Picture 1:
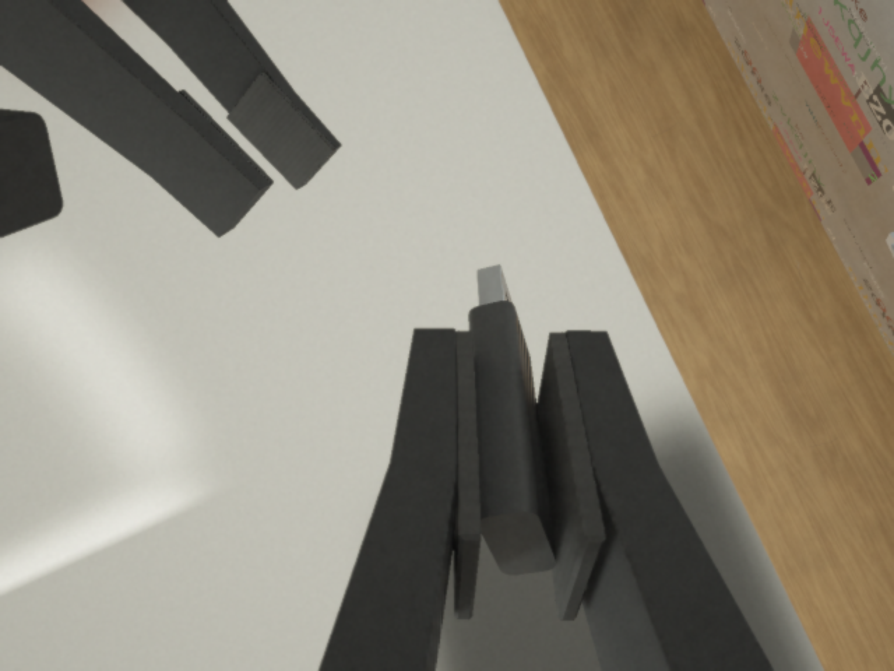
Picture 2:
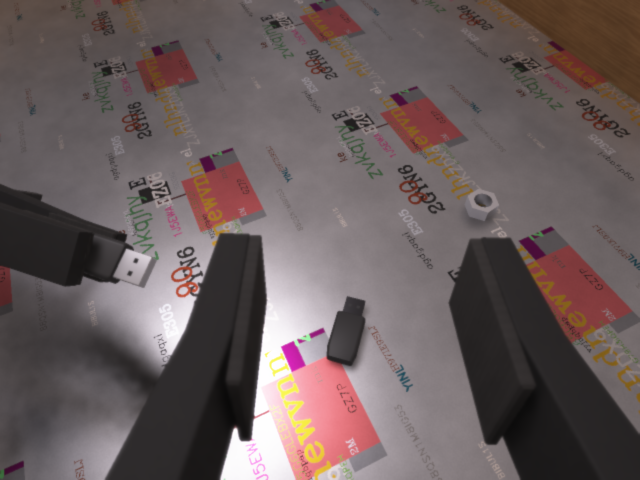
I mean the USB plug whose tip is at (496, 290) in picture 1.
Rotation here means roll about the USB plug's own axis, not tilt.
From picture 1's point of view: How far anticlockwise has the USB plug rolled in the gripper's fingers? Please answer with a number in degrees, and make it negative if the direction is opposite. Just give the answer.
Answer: 18
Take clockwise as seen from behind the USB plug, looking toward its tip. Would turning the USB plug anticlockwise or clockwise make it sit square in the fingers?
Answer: clockwise
